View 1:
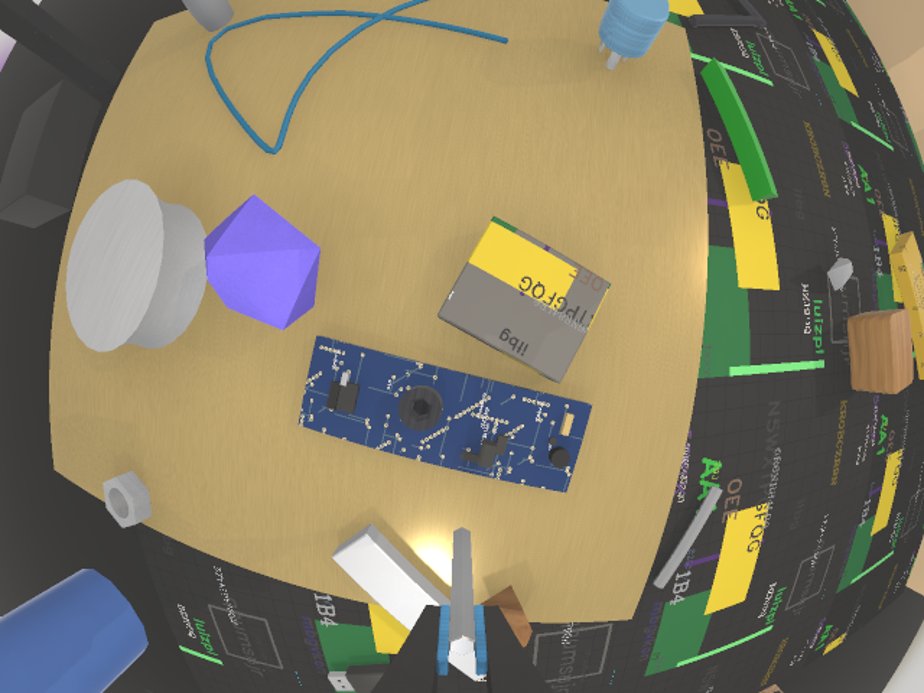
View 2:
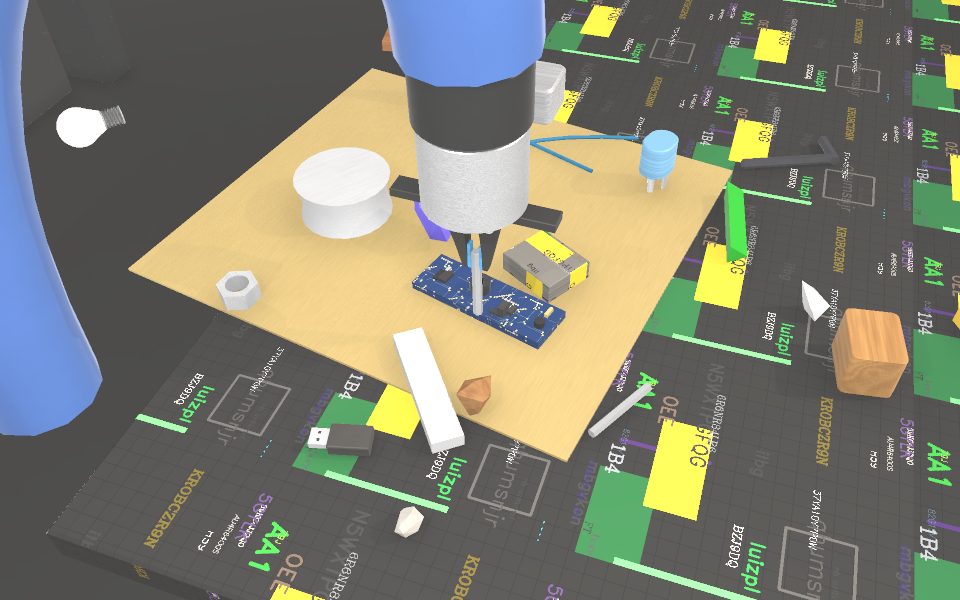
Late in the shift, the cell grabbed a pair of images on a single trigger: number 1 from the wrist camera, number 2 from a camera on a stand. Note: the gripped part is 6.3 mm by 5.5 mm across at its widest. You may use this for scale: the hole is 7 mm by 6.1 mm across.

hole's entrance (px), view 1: (419, 409)
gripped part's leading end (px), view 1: (462, 534)
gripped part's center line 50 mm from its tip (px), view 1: (462, 636)
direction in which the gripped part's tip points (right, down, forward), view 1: [0.00, 0.00, 1.00]
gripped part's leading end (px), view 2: (478, 312)
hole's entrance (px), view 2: (480, 280)
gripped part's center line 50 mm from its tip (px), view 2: (476, 255)
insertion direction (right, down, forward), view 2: [0.02, 0.70, 0.71]
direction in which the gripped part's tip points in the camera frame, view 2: [0.02, 0.70, 0.71]
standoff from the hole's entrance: 1.2 cm
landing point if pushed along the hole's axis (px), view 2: (478, 325)
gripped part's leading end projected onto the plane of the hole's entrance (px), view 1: (462, 519)

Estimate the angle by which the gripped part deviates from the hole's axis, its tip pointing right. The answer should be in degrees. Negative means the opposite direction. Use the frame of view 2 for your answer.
0

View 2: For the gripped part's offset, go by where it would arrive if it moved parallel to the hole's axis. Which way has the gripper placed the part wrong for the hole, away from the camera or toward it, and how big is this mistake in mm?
Toward the camera, 43 mm.

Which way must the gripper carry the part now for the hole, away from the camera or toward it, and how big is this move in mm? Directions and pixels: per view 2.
Away from the camera, 43 mm.

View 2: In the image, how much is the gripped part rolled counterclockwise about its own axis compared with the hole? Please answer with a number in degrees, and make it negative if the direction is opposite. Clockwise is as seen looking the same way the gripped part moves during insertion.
14

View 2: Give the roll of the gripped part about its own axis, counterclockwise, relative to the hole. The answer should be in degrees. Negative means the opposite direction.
14
